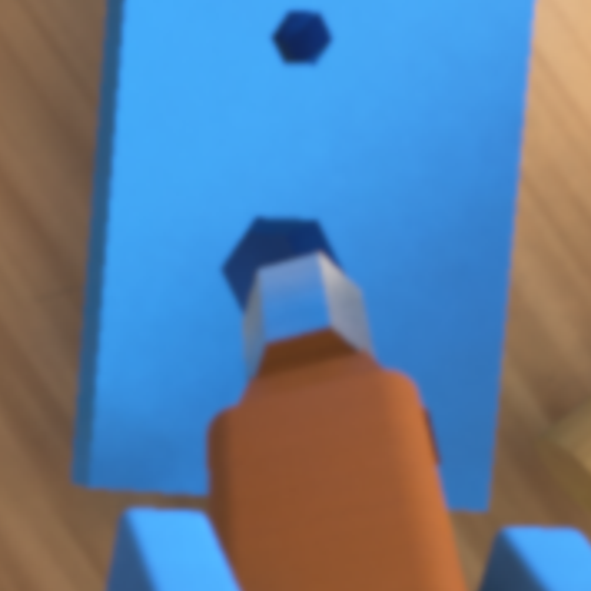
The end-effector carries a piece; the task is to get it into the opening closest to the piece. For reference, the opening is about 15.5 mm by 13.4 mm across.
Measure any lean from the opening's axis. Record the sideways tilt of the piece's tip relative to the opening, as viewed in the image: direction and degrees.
Right, 8°
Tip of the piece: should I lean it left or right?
Left.
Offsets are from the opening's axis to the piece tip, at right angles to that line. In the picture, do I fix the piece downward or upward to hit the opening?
Fix it upward in the picture.
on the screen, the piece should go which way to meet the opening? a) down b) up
b
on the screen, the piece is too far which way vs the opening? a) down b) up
a
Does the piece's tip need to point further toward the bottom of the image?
Yes
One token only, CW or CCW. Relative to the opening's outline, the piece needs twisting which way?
CW
